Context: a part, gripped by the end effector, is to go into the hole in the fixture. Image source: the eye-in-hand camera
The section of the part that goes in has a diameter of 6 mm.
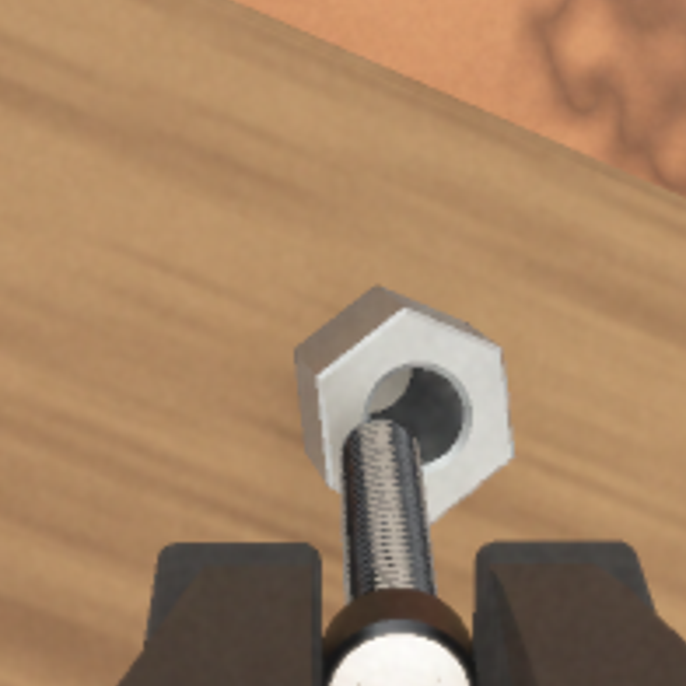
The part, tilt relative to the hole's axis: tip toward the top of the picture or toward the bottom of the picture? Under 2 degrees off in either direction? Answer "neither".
Up
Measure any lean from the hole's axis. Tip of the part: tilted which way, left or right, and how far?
9° to the right
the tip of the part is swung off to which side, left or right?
right
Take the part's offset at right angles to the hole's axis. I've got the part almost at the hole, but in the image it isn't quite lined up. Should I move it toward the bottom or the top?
top
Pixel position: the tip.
[379, 454]
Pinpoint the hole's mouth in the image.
[417, 418]
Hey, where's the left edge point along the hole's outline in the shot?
[369, 420]
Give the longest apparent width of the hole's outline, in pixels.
99 px
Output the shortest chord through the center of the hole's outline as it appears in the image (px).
94 px
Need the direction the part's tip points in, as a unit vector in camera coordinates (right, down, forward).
[-0.03, -0.18, 0.98]
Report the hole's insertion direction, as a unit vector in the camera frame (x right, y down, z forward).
[-0.18, 0.02, 0.98]
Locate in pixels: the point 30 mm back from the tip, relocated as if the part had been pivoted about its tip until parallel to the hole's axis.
[475, 570]
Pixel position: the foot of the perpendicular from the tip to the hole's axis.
[424, 425]
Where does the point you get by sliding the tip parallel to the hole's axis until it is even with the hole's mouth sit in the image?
[373, 447]
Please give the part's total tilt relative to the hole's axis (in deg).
14 degrees
